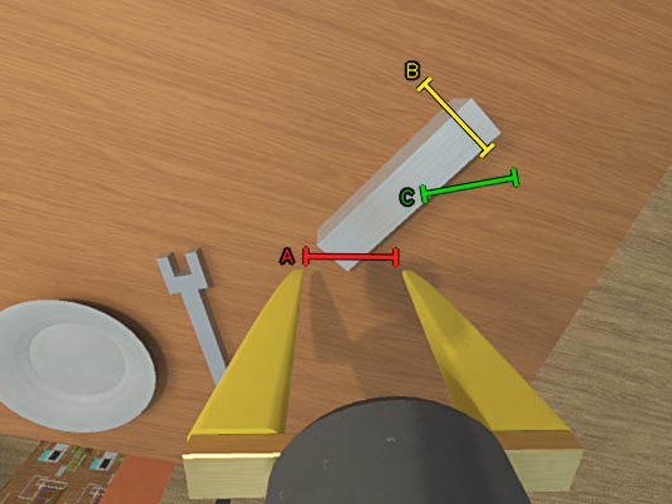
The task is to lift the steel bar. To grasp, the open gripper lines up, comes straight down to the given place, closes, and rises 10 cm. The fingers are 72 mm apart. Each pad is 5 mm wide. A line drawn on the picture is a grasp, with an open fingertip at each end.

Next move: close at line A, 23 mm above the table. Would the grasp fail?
Yes.
